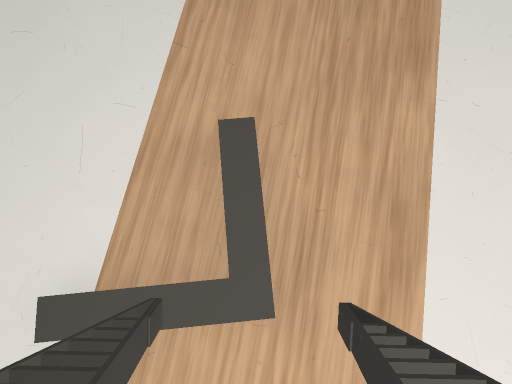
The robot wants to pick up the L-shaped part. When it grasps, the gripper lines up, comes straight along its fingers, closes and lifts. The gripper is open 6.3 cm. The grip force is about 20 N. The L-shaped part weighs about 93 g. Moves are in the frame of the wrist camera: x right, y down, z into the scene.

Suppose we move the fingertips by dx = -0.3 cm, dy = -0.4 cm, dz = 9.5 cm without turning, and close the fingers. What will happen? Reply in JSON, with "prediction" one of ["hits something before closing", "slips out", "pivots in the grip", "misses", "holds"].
{"prediction": "holds"}
